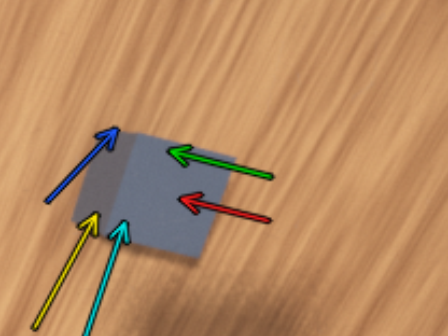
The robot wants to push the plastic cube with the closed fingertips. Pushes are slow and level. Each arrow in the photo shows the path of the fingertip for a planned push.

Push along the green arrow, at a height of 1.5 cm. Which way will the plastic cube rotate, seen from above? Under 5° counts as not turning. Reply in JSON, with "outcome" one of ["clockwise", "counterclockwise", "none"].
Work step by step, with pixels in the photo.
The push goes from (270, 176) to (170, 151).
In the photo, it goes mostly left.
The center of mass is at (146, 191).
The push's line passes above the center of mass.
Pushing left, above the center of mass, turns it counterclockwise.
Answer: {"outcome": "counterclockwise"}
